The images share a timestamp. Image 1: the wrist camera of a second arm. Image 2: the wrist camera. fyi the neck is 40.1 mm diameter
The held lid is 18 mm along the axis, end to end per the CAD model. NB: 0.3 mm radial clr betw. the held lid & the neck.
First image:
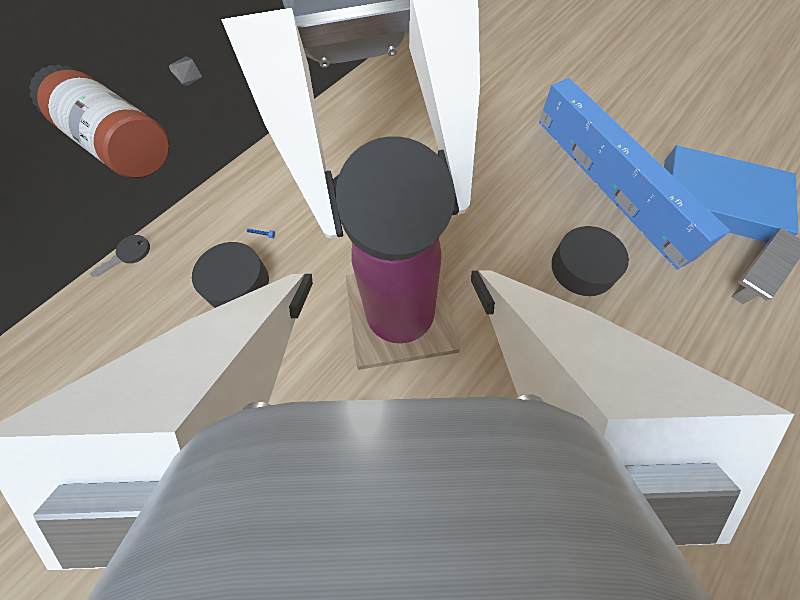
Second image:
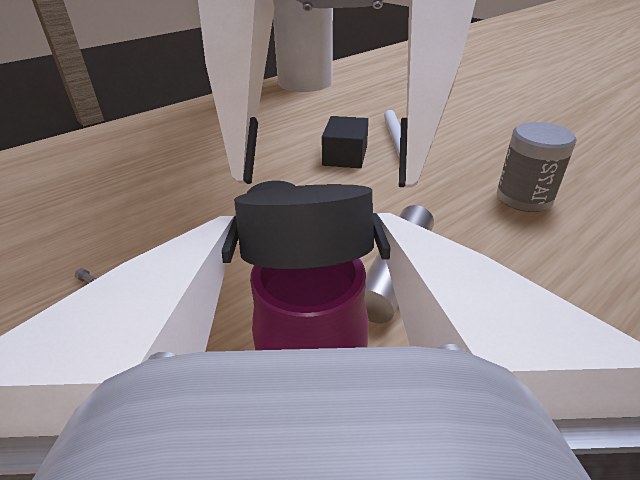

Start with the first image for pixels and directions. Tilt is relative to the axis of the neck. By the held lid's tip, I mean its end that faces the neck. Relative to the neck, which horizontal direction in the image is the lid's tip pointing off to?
Left
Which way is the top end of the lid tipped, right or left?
It's tipped right.
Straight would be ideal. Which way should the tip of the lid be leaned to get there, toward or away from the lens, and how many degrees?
Toward the lens, 24°
